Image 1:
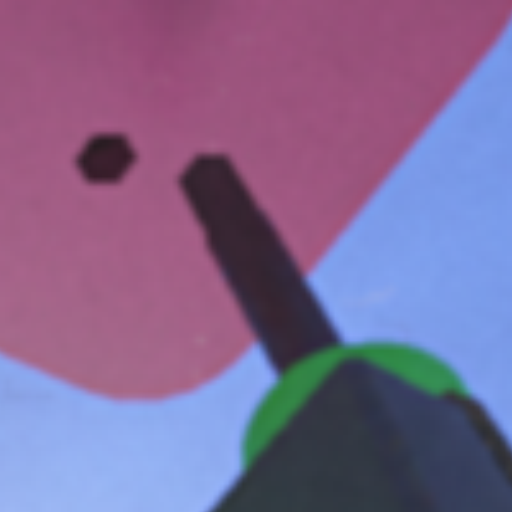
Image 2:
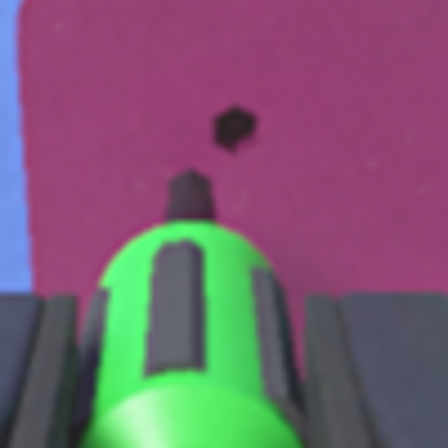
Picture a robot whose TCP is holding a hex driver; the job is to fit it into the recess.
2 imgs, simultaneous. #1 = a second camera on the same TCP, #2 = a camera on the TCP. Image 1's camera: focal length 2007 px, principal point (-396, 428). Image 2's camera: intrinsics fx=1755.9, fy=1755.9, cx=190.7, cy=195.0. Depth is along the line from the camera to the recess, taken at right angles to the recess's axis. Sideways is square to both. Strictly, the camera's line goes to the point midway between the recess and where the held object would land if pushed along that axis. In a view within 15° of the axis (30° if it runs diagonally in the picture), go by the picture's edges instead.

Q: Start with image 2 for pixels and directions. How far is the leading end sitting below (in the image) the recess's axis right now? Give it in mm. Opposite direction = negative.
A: 5.2
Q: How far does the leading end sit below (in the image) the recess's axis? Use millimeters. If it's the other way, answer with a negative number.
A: 5.2
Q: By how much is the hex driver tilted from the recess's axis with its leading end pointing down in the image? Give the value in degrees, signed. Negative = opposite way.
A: -2
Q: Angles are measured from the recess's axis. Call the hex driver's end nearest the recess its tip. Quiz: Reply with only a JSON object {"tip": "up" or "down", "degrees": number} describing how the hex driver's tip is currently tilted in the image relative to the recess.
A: {"tip": "up", "degrees": 2}
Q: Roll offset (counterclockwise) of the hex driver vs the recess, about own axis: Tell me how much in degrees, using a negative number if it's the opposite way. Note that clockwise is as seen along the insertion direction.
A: -3
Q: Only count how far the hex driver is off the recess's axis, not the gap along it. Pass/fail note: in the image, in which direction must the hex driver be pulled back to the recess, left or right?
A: Right
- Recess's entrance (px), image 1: (105, 159)
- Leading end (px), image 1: (206, 177)
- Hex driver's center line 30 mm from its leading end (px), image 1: (310, 360)
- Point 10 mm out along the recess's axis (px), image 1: (128, 214)
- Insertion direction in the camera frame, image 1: [0.02, -0.58, 0.82]
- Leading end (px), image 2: (190, 191)
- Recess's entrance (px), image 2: (235, 130)
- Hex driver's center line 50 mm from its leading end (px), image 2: (190, 352)
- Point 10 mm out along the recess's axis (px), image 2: (237, 147)
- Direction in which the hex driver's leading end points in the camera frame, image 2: [0.00, -0.25, 0.97]
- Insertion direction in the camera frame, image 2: [0.00, -0.21, 0.98]
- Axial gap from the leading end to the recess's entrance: 7.6 mm
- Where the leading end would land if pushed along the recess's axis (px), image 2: (191, 177)
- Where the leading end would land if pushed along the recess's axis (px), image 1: (187, 136)
